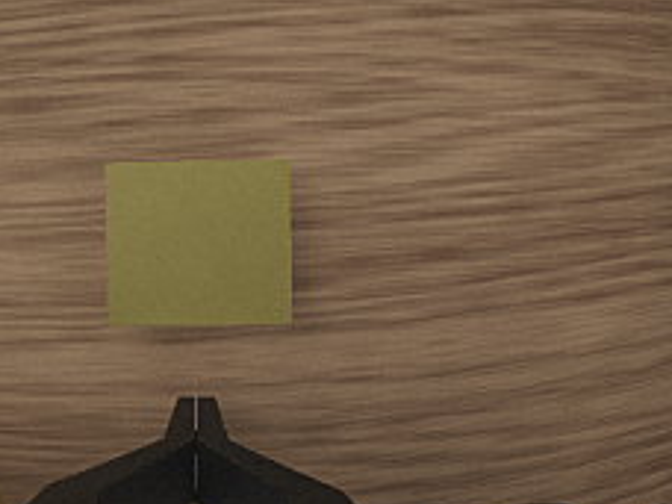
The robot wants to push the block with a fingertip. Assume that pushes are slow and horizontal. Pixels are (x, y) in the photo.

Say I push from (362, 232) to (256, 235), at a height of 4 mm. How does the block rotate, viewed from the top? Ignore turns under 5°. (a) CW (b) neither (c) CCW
b
